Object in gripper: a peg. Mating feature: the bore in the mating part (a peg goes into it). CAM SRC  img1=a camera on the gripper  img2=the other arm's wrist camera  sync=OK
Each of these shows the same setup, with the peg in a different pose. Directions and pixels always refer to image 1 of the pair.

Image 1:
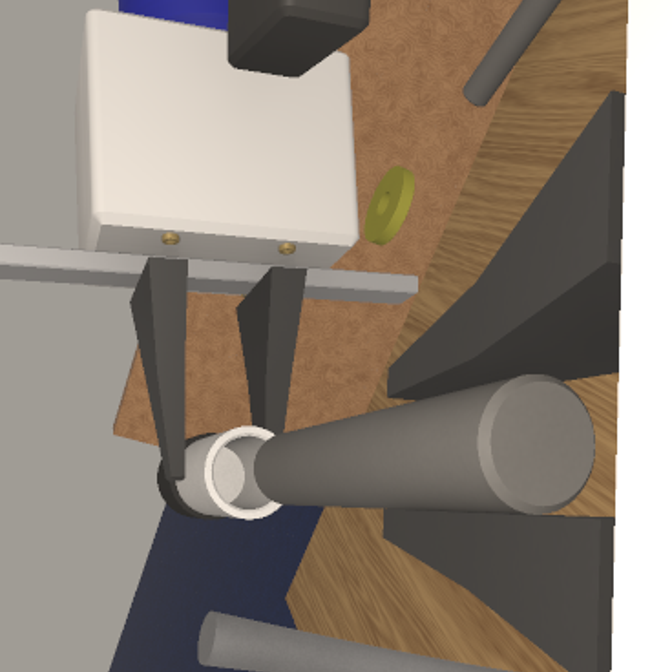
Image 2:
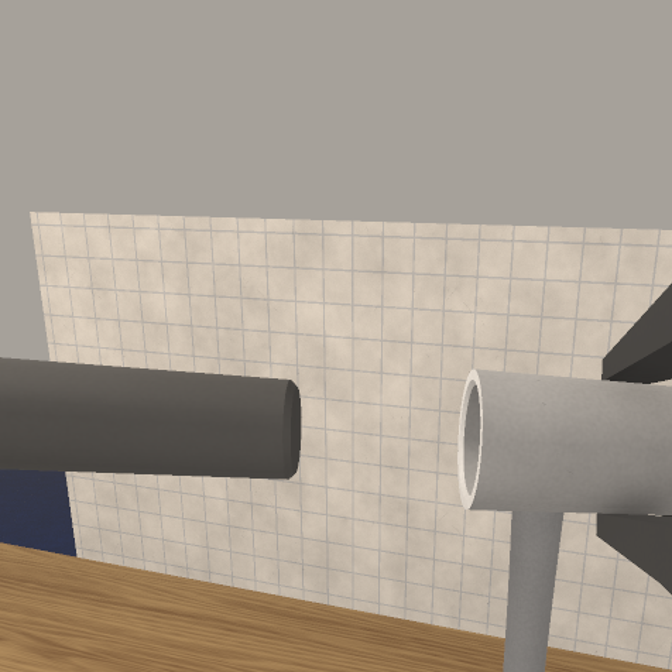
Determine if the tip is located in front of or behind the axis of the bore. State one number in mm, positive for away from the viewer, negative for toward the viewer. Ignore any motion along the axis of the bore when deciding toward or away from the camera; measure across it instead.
0.0
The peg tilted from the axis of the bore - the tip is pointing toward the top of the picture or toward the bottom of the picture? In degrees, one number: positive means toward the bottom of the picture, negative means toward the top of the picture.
0
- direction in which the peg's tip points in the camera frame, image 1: [-0.31, 0.00, 0.95]

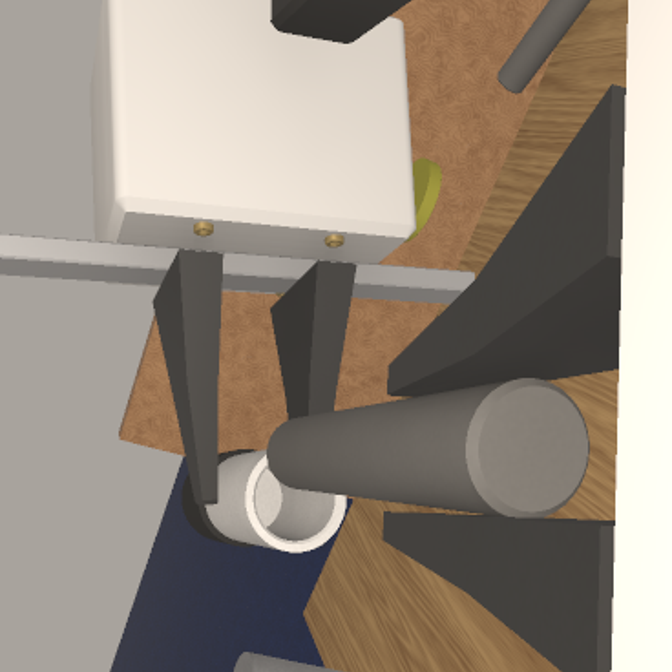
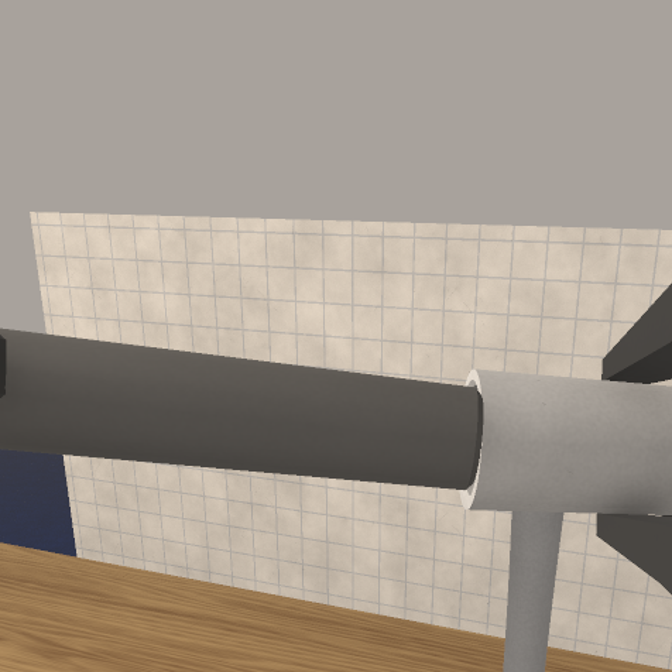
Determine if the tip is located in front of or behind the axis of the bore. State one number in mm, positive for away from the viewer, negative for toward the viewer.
1.2
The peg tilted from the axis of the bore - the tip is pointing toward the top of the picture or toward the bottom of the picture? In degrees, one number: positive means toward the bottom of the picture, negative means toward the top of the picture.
-3
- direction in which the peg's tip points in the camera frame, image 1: [-0.26, -0.04, 0.96]

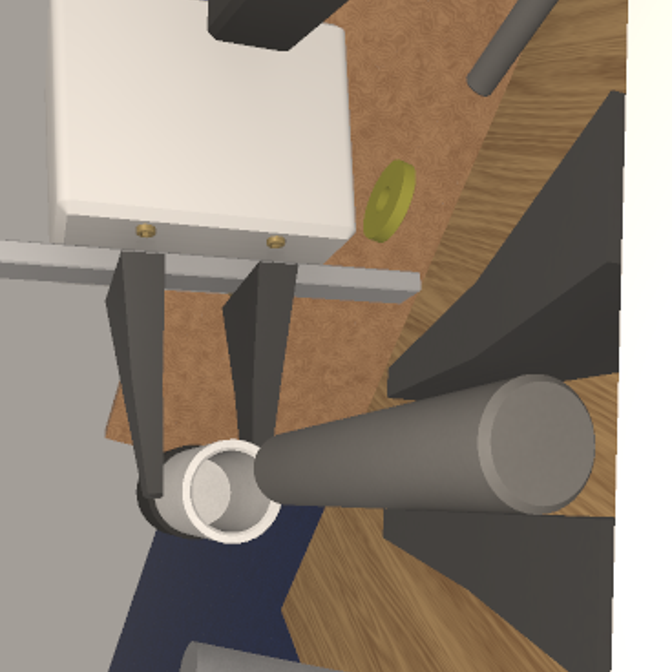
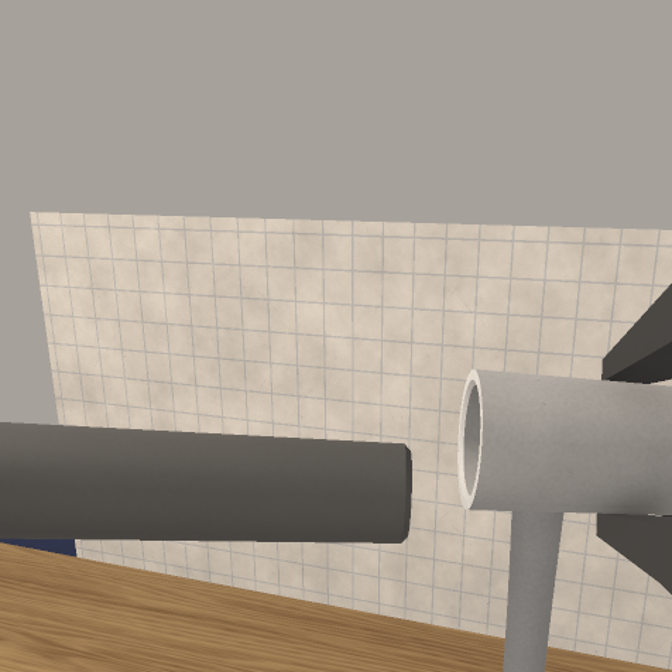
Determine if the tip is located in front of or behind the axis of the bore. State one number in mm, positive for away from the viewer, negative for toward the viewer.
9.9
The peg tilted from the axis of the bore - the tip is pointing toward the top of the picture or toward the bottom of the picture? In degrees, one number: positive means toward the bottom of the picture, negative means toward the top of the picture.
0
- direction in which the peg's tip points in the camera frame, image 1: [-0.31, 0.00, 0.95]
